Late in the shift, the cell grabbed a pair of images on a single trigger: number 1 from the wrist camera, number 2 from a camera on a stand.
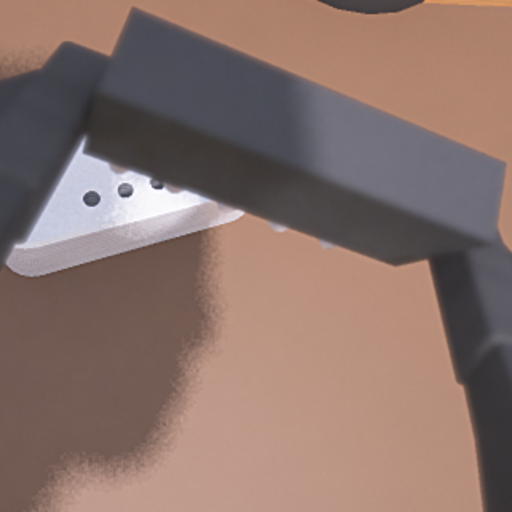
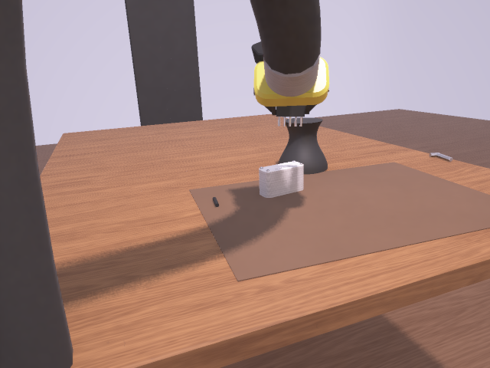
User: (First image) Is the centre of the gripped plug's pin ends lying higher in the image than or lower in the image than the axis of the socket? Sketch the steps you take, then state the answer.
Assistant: Bottom at (227,202), socket at (158,181)
Gap along the axis ≈ 68.0 mm
Pushed straight in, it lands at (161,274)
Its miss has a component of 92.5 px down in the image
Scale that way ≈ 4.13 px/mm
Offset = 92.5 / 4.13 = 22.4 mm
Answer: lower

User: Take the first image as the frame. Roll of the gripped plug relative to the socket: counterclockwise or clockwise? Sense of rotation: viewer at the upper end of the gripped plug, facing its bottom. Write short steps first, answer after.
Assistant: Across its bottom, its midline runs from (109,159) to (336,242)
Matched to the socket, that would run from (105,235) to (333,173)
So it's rolled about 35° clockwise
Answer: clockwise

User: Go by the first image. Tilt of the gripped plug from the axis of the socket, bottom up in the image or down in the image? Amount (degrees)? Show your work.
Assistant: Bottom at (227,202)
30 mm back along its center line: (300,146)
If it were straight, that would be at (293,130)
The difference has a component of 14.5 px down in the image
At about 9.04 px/mm, that's 14.5 / 9.04 = 1.6 mm
Its upper end leans asin(1.6 / 30) = 3° that way, so its bottom points up in the image
Answer: up, 3°
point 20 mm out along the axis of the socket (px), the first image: (170,156)
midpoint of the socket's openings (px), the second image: (284,167)
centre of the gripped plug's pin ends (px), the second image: (289,126)
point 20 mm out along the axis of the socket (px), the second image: (284,154)
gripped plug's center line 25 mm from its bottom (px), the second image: (290,109)
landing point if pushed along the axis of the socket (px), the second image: (290,170)

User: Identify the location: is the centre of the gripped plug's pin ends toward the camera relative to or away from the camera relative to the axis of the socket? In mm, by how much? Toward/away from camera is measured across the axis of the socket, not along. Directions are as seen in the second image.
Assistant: toward, 21.0 mm

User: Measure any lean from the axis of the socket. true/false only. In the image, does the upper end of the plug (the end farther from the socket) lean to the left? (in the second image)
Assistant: false

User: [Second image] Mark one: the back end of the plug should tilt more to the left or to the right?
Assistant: left
